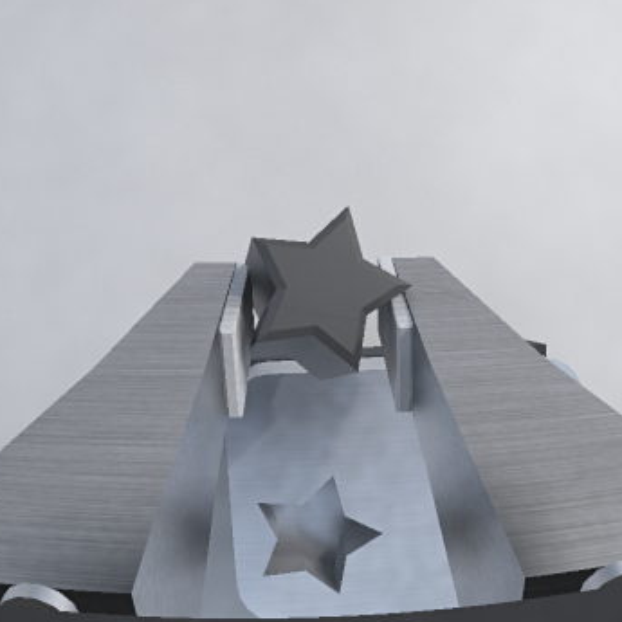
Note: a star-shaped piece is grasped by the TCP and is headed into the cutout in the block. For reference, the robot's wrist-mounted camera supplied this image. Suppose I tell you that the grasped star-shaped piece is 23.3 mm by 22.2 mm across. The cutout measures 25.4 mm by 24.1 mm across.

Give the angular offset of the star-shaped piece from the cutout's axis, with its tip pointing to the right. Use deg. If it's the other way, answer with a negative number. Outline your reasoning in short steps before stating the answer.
Tip at (294, 319)
30 mm back along its center line: (317, 296)
If it were straight, that would be at (301, 329)
The difference has a component of 16.5 px to the right
At about 6.83 px/mm, that's 16.5 / 6.83 = 2.4 mm
Its rear end leans asin(2.4 / 30) = 5° that way, so its tip points to the left
So: -5

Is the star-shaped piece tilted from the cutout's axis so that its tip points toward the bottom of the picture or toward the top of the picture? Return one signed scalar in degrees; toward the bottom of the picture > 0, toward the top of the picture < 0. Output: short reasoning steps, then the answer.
Tip at (294, 319)
30 mm back along its center line: (317, 296)
If it were straight, that would be at (301, 329)
The difference has a component of 33.0 px toward the top of the picture
At about 6.82 px/mm, that's 33.0 / 6.82 = 4.8 mm
Its rear end leans asin(4.8 / 30) = 9° that way, so its tip points toward the bottom of the picture
So: 9

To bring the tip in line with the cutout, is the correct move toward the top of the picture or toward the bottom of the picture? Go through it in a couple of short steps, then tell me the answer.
Tip at (294, 319), cutout at (315, 537)
Gap along the axis ≈ 3.3 mm
Pushed straight in, it lands at (294, 318)
Its miss has a component of 221.1 px toward the top of the picture
Scale that way ≈ 5.07 px/mm
Offset = 221.1 / 5.07 = 43.6 mm
So: Down
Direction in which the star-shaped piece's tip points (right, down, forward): [-0.23, 0.28, 0.93]
